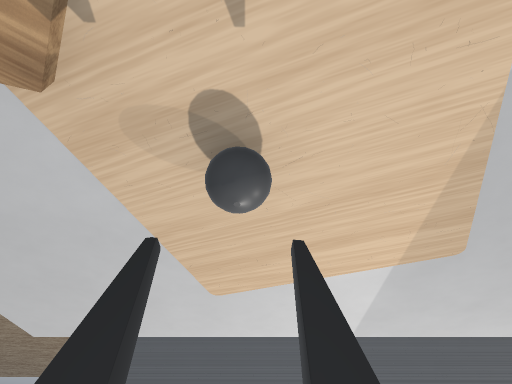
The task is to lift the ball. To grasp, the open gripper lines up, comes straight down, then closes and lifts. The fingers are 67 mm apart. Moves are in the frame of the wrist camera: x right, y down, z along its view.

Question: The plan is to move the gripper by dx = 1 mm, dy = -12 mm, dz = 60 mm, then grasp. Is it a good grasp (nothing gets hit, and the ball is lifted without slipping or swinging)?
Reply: No

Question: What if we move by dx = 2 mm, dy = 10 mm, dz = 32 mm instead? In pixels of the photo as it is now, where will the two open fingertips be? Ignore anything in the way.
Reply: [179, 249] and [288, 251]

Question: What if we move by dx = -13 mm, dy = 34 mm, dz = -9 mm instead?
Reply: [124, 318] and [267, 319]

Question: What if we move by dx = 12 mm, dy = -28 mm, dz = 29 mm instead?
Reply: [194, 188] and [305, 190]

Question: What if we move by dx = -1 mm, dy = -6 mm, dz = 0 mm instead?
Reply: [157, 230] and [290, 233]
